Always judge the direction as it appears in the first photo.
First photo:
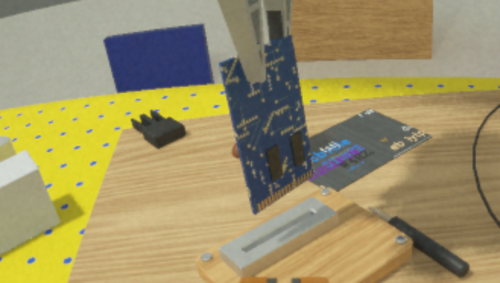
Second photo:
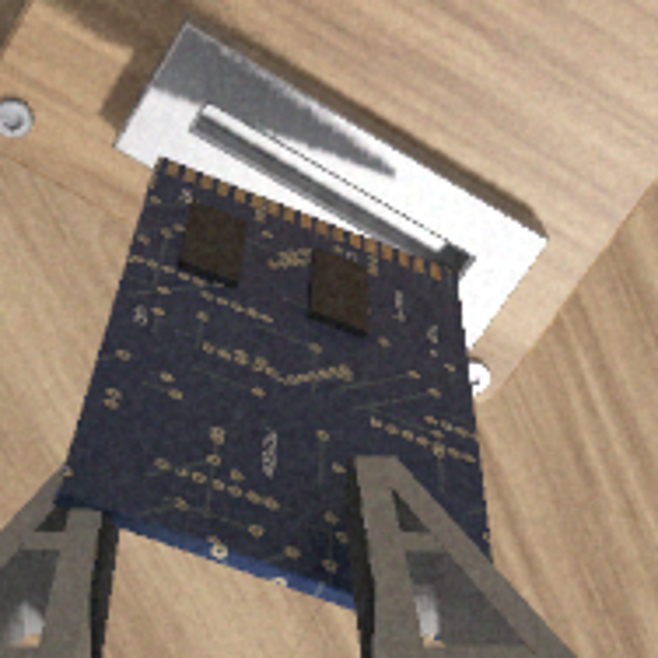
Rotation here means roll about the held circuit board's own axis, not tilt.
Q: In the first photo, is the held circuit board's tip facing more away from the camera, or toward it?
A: away
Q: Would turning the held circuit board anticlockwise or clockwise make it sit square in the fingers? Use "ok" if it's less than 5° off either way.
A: anticlockwise
